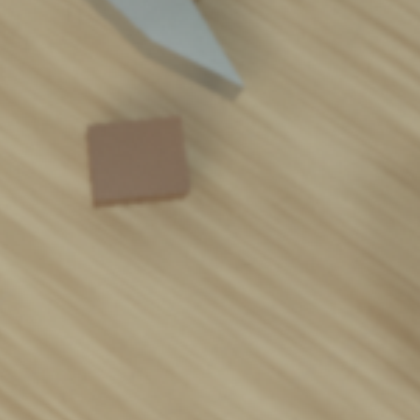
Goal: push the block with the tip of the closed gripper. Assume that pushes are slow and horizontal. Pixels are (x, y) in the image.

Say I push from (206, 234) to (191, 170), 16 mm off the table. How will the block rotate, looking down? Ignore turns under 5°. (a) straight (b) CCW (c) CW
b
